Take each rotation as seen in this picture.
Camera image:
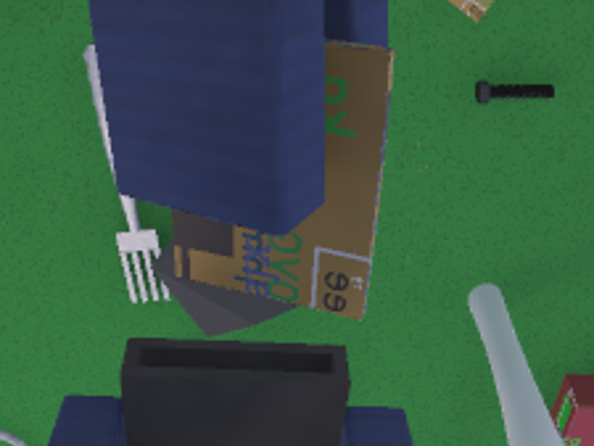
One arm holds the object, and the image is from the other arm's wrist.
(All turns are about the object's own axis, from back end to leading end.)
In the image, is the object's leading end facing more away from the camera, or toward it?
Away

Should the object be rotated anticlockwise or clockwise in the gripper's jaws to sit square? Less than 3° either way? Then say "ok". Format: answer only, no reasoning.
Clockwise
